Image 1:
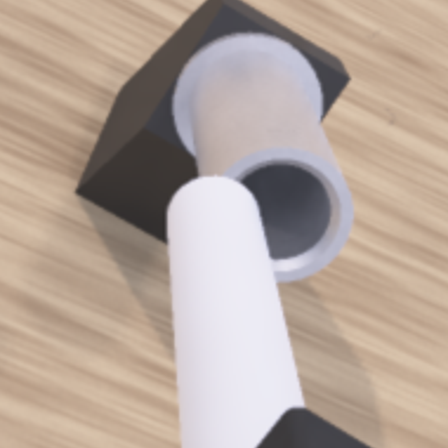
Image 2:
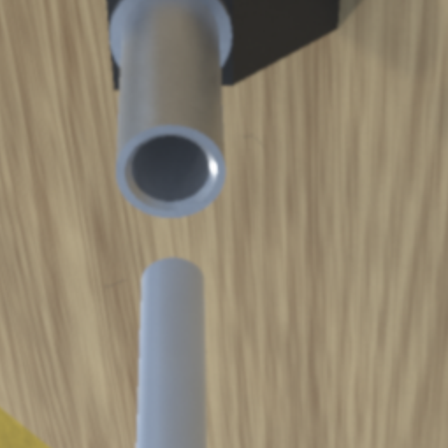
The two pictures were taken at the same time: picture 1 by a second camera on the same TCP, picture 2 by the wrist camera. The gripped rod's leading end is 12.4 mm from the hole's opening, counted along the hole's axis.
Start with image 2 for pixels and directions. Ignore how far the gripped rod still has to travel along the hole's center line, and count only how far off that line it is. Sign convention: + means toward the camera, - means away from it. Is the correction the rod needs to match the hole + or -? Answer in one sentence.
The correction is +.
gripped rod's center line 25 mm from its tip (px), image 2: (172,411)

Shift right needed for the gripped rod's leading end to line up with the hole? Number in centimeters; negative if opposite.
0.0
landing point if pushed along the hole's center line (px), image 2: (173,227)
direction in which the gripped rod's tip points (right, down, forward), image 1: [0.01, -0.29, 0.96]
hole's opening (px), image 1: (280,215)
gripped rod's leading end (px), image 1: (213,219)
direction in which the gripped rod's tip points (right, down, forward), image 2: [0.01, -0.79, 0.61]
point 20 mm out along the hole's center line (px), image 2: (170,264)
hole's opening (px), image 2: (170,173)
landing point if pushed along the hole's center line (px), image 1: (204,172)
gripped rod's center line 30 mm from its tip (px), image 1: (235,369)
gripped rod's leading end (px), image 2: (173,282)

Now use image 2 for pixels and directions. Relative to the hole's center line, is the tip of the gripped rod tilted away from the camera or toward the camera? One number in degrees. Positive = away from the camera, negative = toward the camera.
-1.2

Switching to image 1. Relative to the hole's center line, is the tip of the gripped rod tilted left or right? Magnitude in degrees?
right, 0.5°

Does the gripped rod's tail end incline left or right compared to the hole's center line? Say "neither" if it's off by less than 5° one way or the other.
neither
